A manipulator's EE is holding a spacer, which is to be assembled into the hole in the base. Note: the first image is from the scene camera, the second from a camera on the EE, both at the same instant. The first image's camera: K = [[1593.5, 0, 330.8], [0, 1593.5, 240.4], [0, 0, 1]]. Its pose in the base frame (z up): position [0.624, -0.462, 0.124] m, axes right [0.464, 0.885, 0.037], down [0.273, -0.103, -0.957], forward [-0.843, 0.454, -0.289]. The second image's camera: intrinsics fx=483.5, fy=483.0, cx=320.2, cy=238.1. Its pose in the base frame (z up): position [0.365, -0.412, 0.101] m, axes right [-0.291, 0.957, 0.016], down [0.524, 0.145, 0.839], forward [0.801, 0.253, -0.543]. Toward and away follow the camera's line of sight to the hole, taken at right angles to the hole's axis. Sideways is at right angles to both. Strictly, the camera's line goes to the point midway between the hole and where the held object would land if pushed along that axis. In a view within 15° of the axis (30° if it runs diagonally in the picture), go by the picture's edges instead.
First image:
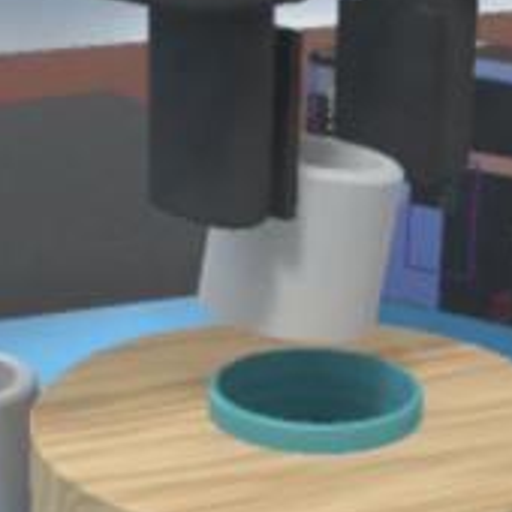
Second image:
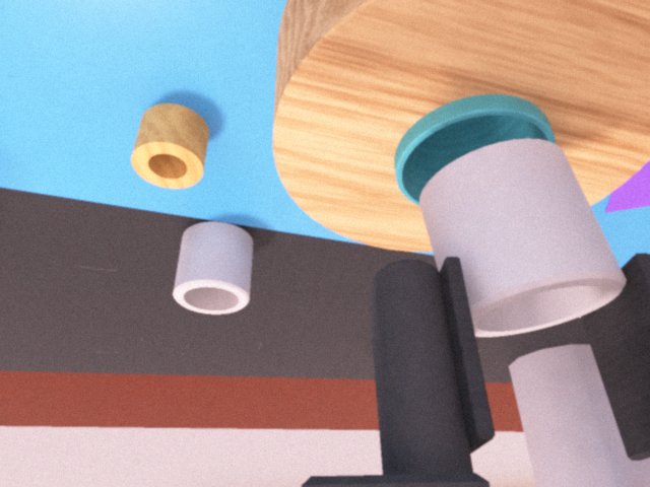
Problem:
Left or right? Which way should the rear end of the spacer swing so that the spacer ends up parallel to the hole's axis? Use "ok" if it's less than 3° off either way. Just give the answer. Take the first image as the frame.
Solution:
Left
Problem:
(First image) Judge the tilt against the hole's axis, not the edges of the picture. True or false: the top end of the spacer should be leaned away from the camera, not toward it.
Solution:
False
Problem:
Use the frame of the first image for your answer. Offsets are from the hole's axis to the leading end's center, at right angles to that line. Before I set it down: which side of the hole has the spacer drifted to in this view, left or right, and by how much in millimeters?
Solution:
Left, 4.8 millimeters
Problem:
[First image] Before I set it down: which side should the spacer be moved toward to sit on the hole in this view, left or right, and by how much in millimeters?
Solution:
Right, 4.8 millimeters
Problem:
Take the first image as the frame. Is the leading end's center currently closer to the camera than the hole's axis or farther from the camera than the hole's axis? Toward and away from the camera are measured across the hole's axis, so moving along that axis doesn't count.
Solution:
Farther
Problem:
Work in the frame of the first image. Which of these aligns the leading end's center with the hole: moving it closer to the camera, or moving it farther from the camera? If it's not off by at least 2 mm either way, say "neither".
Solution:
Closer
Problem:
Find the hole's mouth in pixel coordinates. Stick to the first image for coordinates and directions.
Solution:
(315, 384)
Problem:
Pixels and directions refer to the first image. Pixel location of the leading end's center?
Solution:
(285, 310)
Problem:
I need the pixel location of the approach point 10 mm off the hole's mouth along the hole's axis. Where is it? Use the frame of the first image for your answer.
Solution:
(318, 321)
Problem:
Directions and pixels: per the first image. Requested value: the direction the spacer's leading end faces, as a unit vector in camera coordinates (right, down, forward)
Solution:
[-0.18, 0.95, 0.25]
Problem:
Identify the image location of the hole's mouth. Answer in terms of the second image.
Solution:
(473, 168)
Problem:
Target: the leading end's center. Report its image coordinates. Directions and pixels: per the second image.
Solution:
(490, 186)
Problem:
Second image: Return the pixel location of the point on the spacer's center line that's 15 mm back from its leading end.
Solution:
(517, 258)
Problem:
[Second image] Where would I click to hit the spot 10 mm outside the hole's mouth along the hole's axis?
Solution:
(483, 207)
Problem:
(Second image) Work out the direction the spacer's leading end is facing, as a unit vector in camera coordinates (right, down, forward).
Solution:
[-0.14, -0.87, 0.47]
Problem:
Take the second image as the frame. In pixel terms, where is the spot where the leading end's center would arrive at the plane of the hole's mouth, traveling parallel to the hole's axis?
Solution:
(480, 147)
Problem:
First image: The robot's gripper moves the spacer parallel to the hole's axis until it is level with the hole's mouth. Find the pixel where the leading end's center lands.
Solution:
(284, 372)
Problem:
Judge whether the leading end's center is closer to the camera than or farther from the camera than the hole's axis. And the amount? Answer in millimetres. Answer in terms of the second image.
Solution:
6.1 mm closer
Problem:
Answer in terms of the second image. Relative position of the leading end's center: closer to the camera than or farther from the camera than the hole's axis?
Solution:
Closer
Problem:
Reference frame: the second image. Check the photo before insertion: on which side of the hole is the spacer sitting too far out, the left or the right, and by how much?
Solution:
The right, 2.2 mm
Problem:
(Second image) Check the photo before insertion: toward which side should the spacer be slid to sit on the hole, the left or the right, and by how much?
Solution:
The left, 2.2 mm
